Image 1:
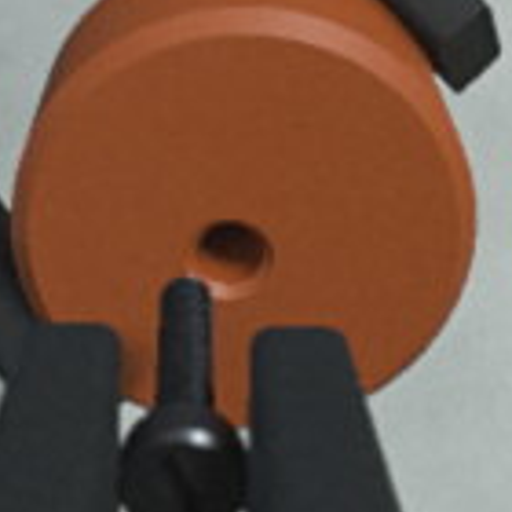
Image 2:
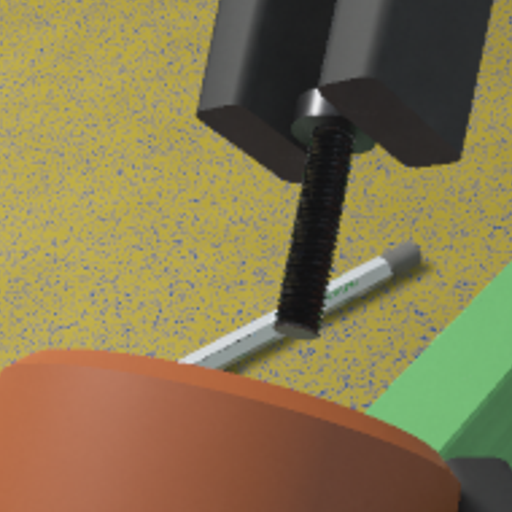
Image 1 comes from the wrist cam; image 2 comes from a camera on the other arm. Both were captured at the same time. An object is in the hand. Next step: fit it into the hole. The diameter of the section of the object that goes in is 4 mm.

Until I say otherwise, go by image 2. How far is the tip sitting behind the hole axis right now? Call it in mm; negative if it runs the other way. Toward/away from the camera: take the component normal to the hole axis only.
-3

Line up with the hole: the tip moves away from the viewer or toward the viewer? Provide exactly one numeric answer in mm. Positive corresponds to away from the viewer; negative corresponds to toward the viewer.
3

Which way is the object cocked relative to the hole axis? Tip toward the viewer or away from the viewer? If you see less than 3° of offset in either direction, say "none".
none
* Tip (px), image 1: [186, 298]
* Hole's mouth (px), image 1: [229, 259]
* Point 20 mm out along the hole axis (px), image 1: [231, 417]
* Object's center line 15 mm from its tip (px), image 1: [184, 425]
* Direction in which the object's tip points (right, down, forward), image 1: [0.00, -0.26, 0.97]
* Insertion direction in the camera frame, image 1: [0.02, -0.26, 0.96]
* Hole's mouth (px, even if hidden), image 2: [253, 424]
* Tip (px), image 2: [295, 333]
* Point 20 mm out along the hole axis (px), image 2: [302, 200]
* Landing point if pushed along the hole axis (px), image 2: [276, 424]
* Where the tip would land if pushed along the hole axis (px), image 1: [189, 247]
